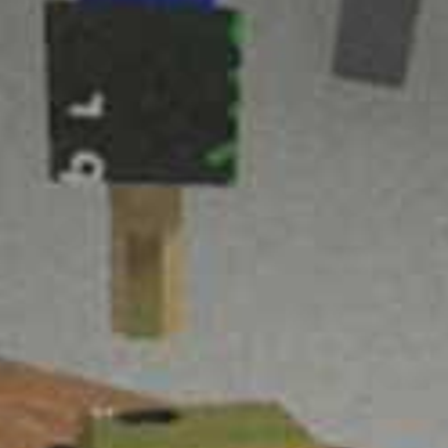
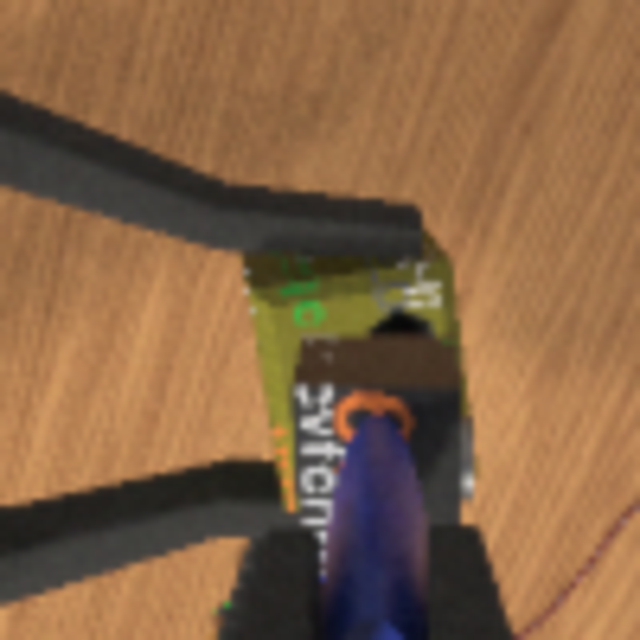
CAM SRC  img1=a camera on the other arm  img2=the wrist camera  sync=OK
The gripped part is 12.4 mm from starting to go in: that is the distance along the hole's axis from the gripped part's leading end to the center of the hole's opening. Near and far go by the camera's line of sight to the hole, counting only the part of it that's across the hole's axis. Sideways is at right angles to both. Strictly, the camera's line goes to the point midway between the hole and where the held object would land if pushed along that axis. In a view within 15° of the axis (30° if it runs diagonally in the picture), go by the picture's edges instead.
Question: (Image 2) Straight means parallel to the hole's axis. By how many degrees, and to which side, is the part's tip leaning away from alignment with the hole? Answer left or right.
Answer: 8 degrees, right
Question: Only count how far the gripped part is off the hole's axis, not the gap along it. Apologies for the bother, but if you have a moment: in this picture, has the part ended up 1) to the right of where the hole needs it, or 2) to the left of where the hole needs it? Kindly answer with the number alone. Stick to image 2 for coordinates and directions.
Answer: 2
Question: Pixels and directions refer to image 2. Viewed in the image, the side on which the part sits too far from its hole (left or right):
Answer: Left
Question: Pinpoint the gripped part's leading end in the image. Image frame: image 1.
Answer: (145, 330)
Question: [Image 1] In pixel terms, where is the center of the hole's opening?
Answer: (148, 416)
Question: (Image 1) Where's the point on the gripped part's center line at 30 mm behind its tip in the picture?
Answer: (146, 79)
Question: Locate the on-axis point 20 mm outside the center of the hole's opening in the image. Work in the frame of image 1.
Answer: (143, 268)
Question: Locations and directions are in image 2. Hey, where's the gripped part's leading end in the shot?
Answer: (381, 371)
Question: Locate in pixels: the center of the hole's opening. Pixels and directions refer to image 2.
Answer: (401, 344)
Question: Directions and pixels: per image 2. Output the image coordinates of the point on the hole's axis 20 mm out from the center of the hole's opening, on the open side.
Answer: (424, 384)
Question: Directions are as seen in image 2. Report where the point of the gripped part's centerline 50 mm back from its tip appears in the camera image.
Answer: (377, 531)
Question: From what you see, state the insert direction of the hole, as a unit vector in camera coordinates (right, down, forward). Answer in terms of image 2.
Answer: [-0.17, -0.34, 0.92]
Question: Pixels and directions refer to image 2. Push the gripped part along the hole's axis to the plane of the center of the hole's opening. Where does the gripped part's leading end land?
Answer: (369, 347)
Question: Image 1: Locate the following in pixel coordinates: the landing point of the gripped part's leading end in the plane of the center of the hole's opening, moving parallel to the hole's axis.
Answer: (148, 424)
